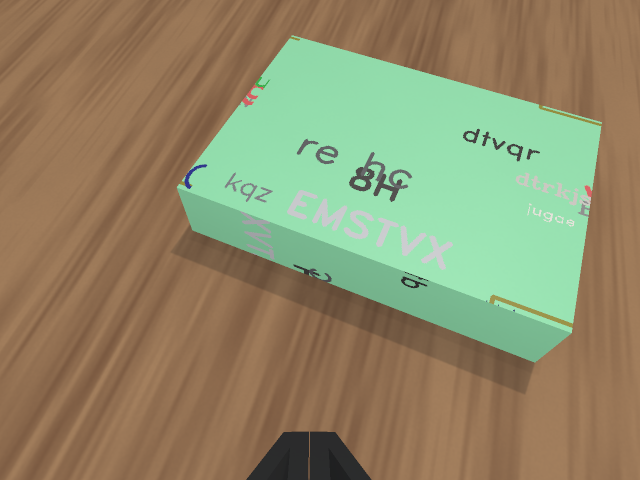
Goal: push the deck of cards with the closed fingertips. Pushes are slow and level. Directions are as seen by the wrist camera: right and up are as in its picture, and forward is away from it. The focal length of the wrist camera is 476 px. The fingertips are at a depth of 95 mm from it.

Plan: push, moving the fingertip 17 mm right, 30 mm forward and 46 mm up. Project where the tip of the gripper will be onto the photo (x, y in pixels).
(378, 218)

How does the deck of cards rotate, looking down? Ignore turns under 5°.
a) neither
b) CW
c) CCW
a

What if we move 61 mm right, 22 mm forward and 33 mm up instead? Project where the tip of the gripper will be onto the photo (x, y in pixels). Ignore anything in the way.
(561, 272)

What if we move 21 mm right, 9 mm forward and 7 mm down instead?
(408, 460)
